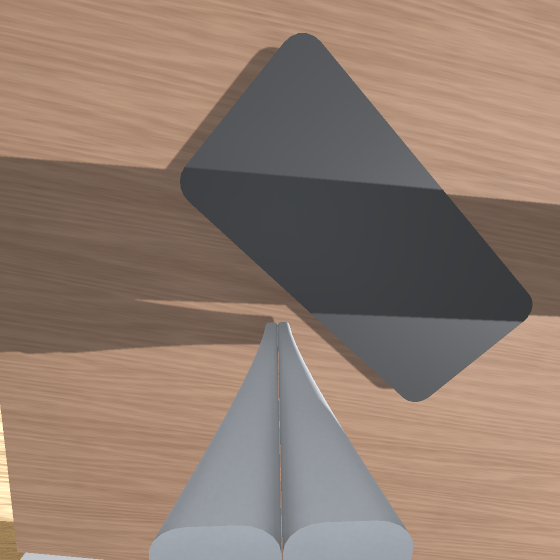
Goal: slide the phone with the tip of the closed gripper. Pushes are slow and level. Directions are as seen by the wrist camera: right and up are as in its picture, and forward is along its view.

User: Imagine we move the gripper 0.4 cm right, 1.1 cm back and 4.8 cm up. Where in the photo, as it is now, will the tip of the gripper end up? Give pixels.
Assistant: (287, 234)

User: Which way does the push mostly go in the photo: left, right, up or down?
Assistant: up

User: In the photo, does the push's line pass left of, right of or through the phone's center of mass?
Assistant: Left of it

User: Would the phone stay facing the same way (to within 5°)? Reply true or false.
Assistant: false
